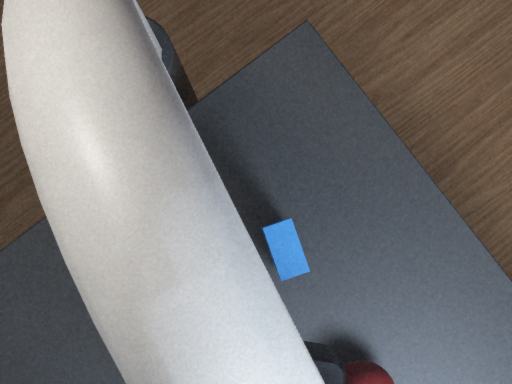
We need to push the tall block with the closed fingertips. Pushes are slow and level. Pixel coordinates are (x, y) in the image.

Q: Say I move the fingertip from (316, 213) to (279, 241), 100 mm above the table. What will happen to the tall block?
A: It starts to tip over.
